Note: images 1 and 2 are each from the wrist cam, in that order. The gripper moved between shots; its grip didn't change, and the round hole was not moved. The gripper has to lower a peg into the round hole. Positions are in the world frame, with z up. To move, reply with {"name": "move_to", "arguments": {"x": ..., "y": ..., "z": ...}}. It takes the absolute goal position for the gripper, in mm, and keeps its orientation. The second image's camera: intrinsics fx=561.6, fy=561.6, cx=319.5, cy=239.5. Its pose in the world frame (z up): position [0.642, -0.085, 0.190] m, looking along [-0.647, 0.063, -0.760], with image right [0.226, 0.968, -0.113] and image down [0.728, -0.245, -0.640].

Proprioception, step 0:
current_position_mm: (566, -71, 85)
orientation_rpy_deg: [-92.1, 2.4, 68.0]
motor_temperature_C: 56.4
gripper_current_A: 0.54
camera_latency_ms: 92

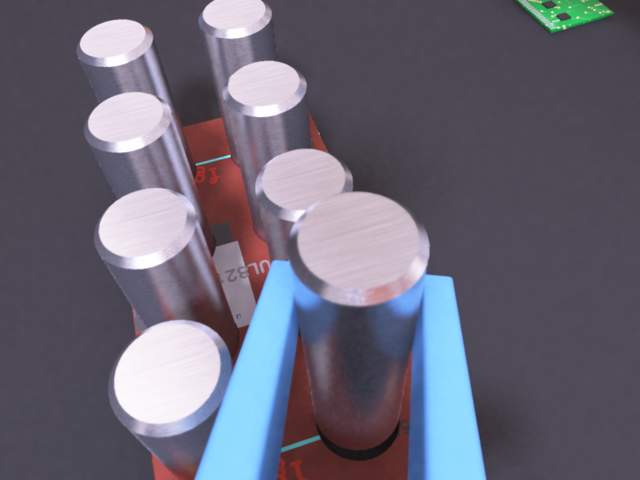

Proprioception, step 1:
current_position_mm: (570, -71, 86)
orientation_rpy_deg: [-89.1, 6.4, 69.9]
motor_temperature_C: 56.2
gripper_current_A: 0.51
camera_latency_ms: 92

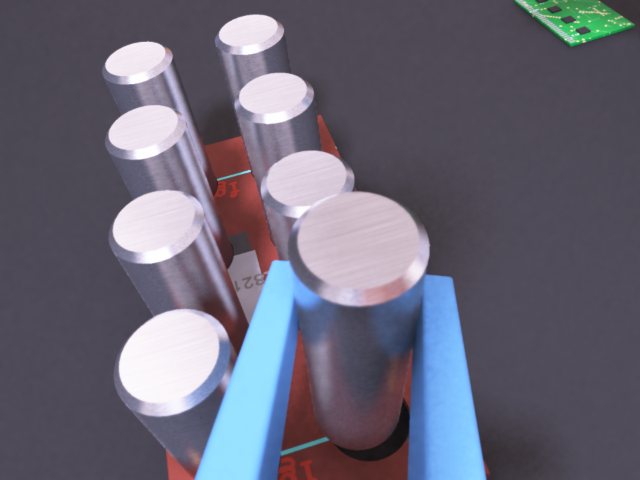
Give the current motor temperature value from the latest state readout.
56.2 C

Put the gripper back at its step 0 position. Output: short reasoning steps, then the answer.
Now at (570, -71, 86)
Move by (-4, 0, -1)
x: 570 - 4 = 566
y: -71 + 0 = -71
z: 86 - 1 = 85
Answer: {"name": "move_to", "arguments": {"x": 566, "y": -71, "z": 85}}
